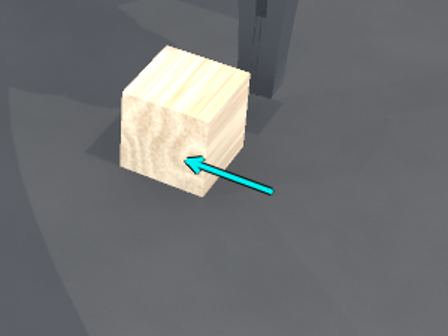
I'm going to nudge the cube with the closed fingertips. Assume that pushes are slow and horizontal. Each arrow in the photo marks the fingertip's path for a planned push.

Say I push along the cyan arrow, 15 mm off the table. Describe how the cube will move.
It slides, and turns clockwise by about 20° (seen from above).
